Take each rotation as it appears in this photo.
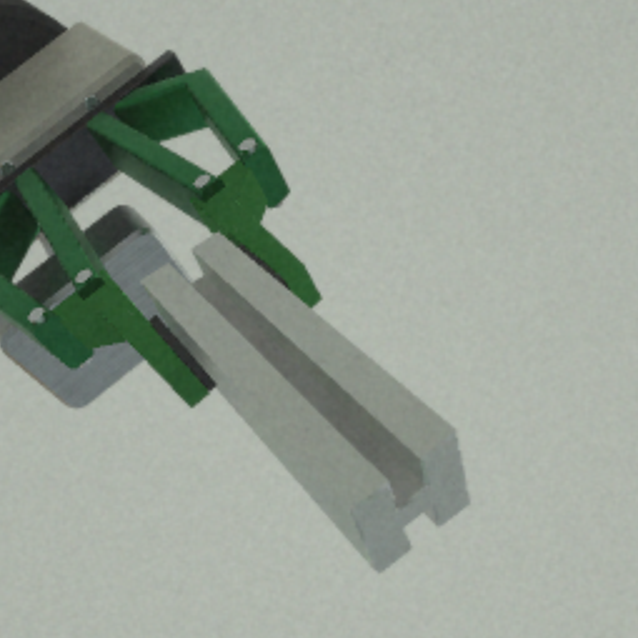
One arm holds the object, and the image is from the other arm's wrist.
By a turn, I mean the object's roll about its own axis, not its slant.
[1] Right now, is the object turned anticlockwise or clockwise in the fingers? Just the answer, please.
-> clockwise
